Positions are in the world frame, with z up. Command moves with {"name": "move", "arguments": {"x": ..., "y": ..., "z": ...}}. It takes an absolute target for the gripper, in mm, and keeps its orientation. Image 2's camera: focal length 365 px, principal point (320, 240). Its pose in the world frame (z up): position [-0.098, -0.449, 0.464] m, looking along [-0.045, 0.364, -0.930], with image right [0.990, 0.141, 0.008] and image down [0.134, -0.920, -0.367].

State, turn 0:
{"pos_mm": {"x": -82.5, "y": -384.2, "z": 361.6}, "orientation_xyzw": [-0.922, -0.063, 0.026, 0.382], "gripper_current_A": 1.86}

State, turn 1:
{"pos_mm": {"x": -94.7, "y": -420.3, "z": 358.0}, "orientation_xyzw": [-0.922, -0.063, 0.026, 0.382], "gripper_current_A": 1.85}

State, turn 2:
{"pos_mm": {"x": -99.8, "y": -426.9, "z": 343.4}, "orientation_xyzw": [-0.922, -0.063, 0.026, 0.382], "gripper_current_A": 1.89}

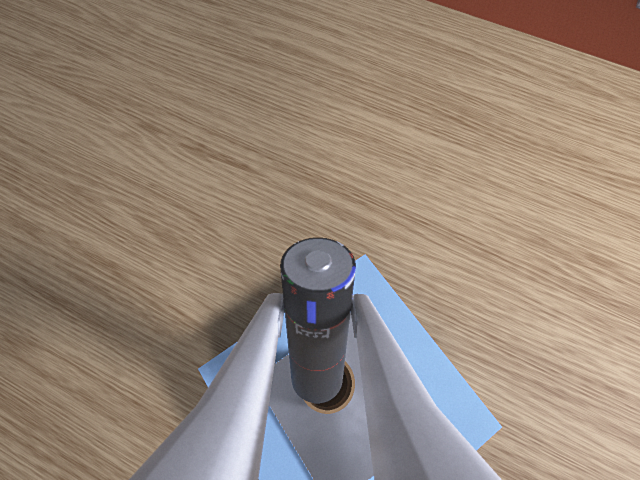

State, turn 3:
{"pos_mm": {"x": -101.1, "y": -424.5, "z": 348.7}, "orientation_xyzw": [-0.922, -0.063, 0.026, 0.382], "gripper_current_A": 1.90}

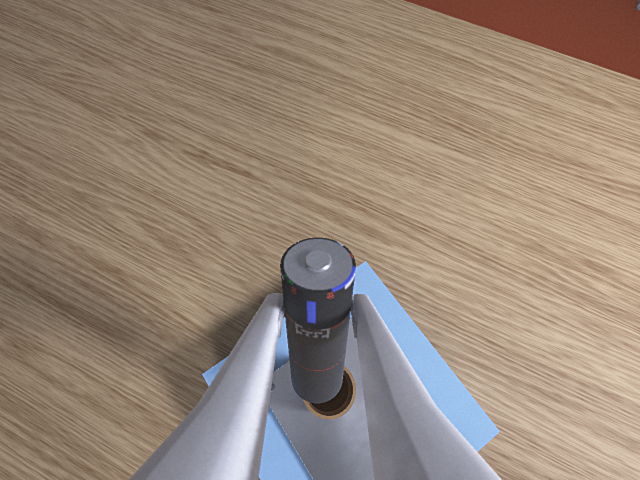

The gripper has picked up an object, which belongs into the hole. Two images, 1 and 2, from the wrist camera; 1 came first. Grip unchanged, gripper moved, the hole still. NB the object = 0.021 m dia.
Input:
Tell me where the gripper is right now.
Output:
{"x": -101.1, "y": -424.5, "z": 348.7}
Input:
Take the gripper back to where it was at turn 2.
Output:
{"name": "move", "arguments": {"x": -99.8, "y": -426.9, "z": 343.4}}
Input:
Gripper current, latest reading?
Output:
1.90 A
